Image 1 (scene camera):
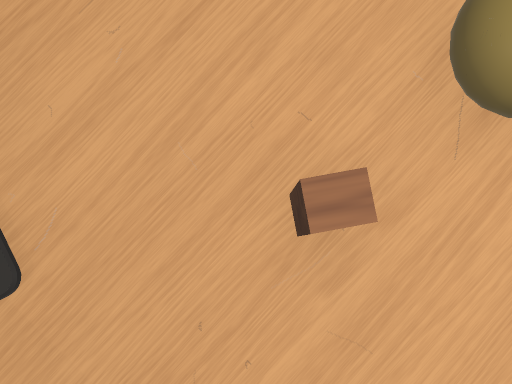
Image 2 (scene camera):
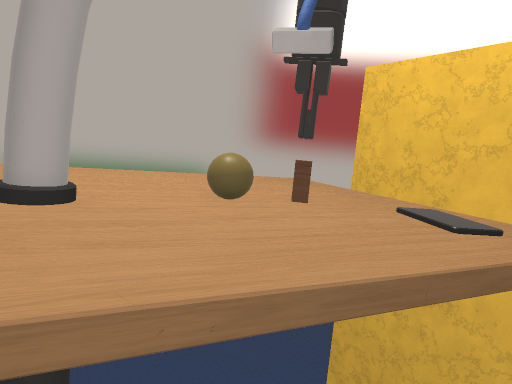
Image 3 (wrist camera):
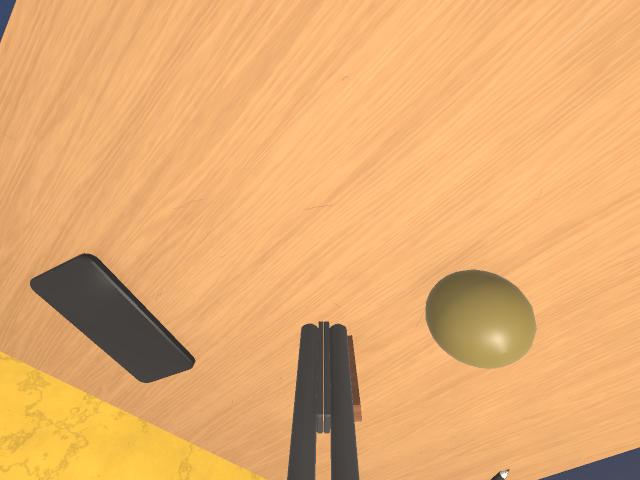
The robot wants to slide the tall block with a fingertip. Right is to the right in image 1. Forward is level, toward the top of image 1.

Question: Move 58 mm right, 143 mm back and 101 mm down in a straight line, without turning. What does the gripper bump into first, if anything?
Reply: The tall block
